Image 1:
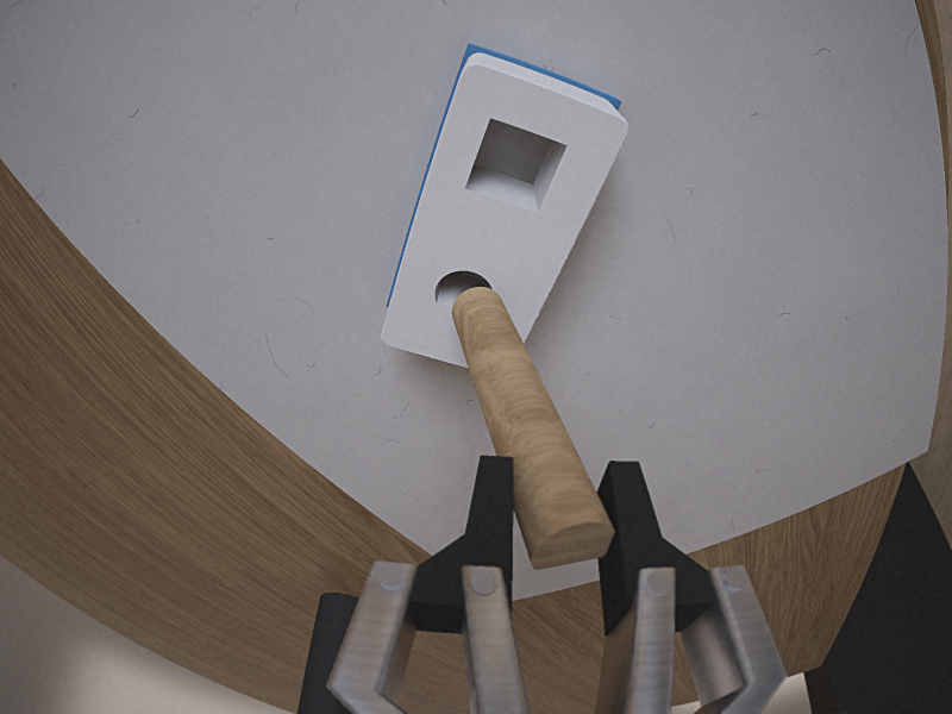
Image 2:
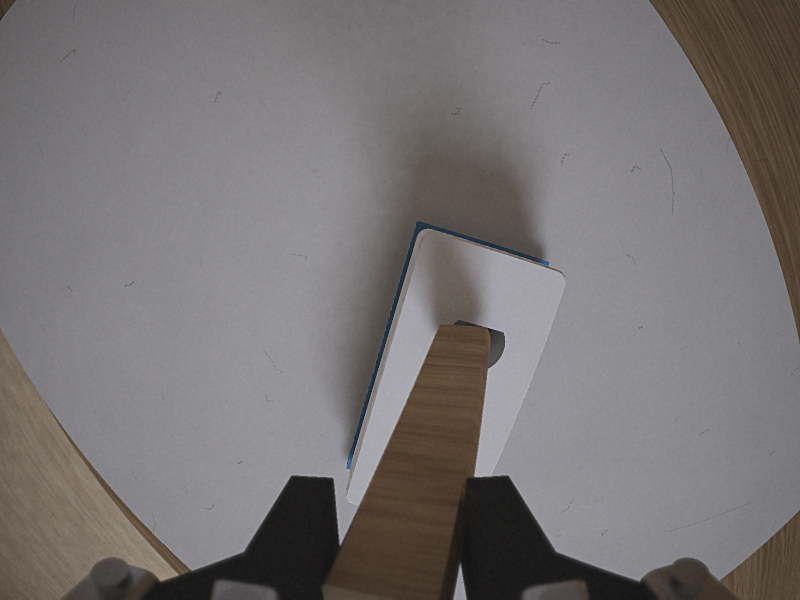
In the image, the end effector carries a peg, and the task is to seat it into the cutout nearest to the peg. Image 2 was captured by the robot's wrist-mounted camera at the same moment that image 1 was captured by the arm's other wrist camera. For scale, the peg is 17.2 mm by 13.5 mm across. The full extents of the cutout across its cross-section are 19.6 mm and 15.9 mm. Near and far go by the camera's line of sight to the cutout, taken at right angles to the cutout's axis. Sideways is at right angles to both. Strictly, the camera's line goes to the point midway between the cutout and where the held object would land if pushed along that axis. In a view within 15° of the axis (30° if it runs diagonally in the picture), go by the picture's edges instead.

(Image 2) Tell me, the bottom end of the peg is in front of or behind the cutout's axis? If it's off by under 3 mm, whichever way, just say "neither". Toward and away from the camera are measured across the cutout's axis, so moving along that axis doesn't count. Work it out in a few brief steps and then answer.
Image 2: tip at (462, 340), cutout at (475, 343)
Image 1: tip at (477, 310), cutout at (464, 296)
Let g be the gap along the axis, d the offset away from image 2's camera, and s the offset to the right in image 2
s ≈ -3.0 mm
In image 2 it looks -2.8 mm out along the axis: 0.34 g + 0.94 d + 0.03 s = -2.8
In image 1 it looks 4.2 mm out along the axis: 0.56 g - 0.7 d + 0.45 s = 4.2
Solving: g = 4.3 mm, d = -4.5 mm
=> in front
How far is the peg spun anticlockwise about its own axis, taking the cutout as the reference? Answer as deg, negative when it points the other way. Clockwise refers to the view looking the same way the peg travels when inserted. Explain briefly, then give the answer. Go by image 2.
Across its tip, its midline runs from (435, 338) to (490, 342)
Matched to the cutout, that would run from (436, 331) to (488, 349)
So it's rolled about 16° anticlockwise
=> +16
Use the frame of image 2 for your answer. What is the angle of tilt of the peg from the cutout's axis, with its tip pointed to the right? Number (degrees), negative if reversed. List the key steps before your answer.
Tip at (462, 340)
50 mm back along its center line: (437, 433)
If it were straight, that would be at (497, 412)
The difference has a component of 63.5 px to the left
At about 4.97 px/mm, that's 63.5 / 4.97 = 12.8 mm
Its back end leans asin(12.8 / 50) = 15° that way, so its tip points to the right
=> +15
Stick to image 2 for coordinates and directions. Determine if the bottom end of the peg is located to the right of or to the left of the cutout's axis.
left
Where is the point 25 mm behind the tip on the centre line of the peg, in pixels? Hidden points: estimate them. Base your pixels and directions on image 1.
(494, 352)
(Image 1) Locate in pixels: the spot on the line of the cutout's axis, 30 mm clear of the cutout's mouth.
(457, 354)
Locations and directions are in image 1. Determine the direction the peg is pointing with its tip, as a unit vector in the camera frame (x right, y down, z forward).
[-0.19, -0.56, 0.81]
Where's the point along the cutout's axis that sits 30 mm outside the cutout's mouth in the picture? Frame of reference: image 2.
(495, 378)
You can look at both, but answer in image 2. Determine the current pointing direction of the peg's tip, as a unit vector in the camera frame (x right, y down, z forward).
[0.23, -0.30, 0.93]
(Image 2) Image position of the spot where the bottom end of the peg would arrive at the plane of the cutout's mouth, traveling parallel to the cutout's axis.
(461, 336)
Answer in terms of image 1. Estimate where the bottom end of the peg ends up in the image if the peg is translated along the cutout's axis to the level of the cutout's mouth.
(478, 302)
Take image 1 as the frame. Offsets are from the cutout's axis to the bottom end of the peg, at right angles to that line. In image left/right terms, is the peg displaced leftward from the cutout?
No
